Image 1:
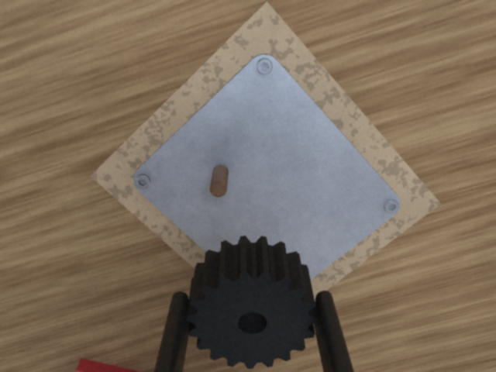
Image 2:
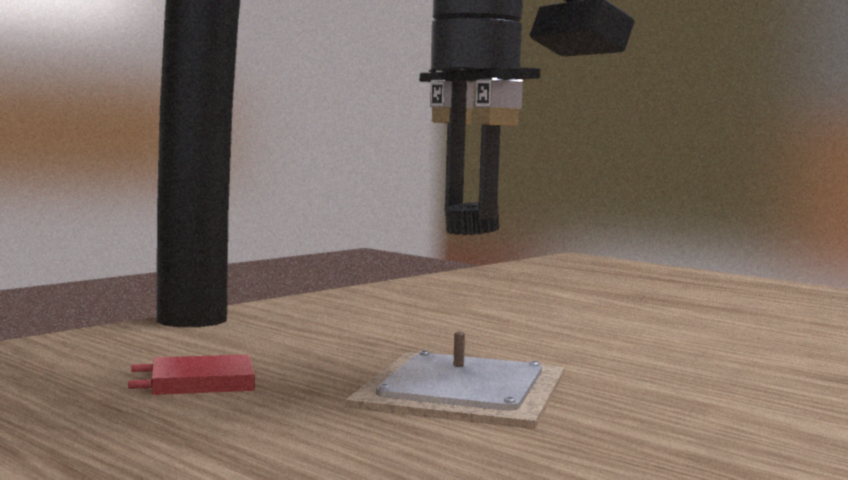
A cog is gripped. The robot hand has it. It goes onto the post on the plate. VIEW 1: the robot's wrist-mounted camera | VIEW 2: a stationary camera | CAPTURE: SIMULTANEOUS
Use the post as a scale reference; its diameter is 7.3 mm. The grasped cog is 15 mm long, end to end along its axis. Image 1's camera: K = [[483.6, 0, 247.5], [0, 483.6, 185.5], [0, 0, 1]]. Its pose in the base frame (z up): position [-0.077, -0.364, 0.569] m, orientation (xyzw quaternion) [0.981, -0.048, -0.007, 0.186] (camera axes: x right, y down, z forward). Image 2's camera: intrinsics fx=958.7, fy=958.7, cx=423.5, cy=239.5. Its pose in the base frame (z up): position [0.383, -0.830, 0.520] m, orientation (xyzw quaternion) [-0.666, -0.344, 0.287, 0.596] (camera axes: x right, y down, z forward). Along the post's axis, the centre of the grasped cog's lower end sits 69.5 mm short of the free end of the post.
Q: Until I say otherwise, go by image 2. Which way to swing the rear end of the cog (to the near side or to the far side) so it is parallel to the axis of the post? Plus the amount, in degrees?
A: Far side, 5°
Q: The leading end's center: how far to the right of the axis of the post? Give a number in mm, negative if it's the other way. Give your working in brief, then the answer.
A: Leading end at (472, 229), post at (459, 332)
Gap along the axis ≈ 69.5 mm
Pushed straight on, it lands at (469, 336)
Its miss has a component of 9.5 px right
Scale that way ≈ 1.54 px/mm
Offset = 9.5 / 1.54 = 6.2 mm
Answer: +6.2
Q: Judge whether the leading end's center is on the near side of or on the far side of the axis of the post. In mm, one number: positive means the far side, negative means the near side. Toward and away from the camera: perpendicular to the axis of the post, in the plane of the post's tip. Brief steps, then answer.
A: Image 2: leading end at (472, 229), post at (459, 332)
Image 1: leading end at (251, 284), post at (218, 189)
Let g be the gap along the axis, d the offset away from image 2's camera, and s the offset to the right in image 2
s ≈ 6.2 mm
In image 2 it looks 65.3 mm out along the axis: 0.98 g + 0.22 d = 65.3
In image 1 it looks 13.0 mm across the axis (right is positive): -0.9 d + 0.43 s = 13.0
Solving: g = 69.2 mm, d = -11.5 mm
Answer: -11.5
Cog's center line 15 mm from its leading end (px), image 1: (252, 322)
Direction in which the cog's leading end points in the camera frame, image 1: [-0.02, -0.48, 0.88]
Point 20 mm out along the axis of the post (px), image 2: (460, 302)
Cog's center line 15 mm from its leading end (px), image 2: (471, 206)
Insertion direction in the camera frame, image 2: [-0.03, 0.99, 0.12]
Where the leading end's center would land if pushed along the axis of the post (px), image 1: (249, 192)
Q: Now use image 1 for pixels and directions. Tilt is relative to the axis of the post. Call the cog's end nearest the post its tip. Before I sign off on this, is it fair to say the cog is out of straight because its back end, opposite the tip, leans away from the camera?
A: Yes
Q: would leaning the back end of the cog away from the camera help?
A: no
